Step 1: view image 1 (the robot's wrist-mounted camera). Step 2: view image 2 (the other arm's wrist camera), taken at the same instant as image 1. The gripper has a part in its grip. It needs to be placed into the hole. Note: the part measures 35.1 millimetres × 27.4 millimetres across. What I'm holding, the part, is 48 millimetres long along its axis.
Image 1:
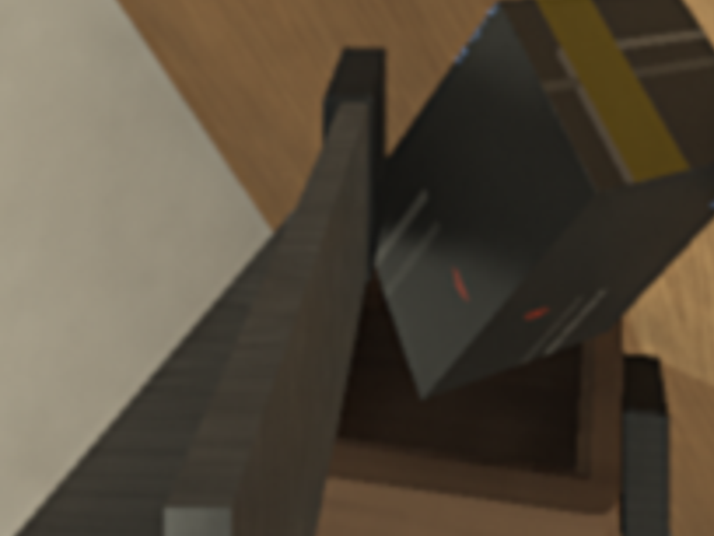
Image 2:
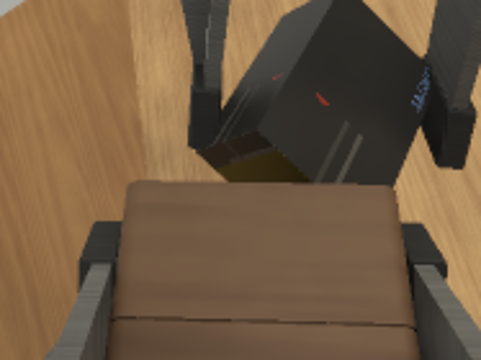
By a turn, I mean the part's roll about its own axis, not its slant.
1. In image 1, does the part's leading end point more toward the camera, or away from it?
away
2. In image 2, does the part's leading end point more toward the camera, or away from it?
toward
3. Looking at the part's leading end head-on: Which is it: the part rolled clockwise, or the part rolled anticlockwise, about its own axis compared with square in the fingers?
clockwise
